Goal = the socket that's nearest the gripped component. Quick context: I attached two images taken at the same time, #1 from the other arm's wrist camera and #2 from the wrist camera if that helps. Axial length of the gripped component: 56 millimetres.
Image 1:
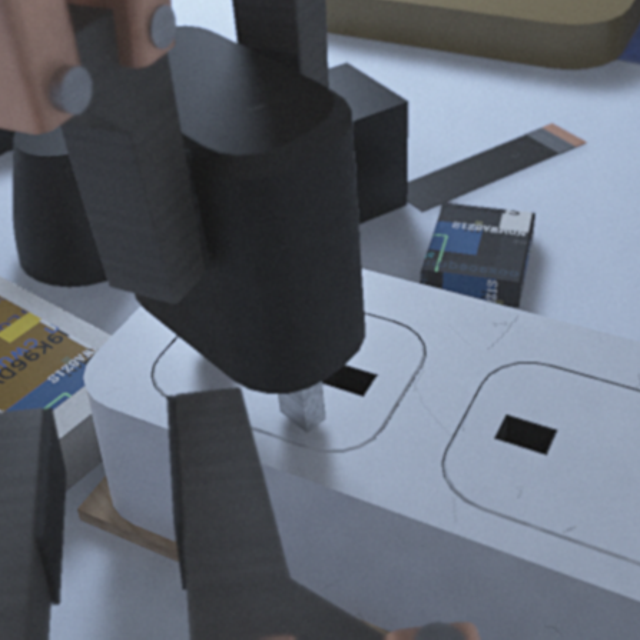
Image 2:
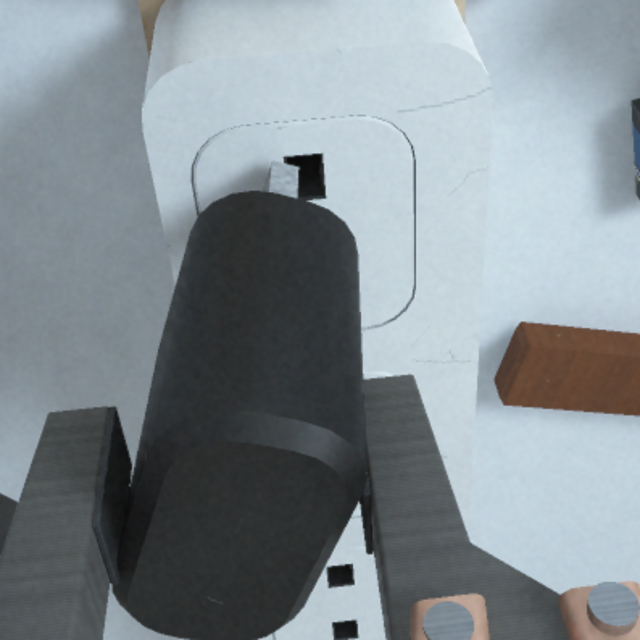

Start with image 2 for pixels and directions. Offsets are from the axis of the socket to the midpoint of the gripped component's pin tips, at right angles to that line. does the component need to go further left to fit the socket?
no
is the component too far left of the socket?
yes
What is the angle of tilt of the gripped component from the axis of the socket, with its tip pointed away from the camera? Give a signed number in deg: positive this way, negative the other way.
0
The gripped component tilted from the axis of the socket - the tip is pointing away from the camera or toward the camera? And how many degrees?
0°
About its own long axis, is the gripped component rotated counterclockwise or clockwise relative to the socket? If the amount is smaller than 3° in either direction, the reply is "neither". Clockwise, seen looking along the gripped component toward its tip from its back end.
clockwise
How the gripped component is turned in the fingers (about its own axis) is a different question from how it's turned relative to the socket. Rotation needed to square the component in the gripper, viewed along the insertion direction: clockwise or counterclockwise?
Counterclockwise
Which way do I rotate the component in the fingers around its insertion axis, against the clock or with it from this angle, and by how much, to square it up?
Against the clock, 21°
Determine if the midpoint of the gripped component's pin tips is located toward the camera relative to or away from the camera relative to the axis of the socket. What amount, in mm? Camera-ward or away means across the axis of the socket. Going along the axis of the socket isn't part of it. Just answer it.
toward, 1.5 mm
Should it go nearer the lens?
No
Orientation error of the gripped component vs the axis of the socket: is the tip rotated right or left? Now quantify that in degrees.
right, 5°
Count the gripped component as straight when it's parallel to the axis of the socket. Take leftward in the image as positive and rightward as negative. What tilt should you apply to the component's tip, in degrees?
5°
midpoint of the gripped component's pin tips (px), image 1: x=257, y=381
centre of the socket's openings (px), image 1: x=288, y=359
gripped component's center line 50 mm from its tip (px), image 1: x=215, y=125
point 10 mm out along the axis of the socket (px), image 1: x=285, y=314
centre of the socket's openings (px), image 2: x=310, y=237
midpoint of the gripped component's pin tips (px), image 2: x=260, y=236
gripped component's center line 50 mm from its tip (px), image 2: x=235, y=505
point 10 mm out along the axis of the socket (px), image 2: x=314, y=277
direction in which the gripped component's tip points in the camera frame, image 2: [-0.03, -0.62, 0.78]
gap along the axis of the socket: 0.9 mm
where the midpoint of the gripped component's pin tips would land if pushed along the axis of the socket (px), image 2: x=260, y=233
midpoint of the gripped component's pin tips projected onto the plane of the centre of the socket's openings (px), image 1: x=257, y=385
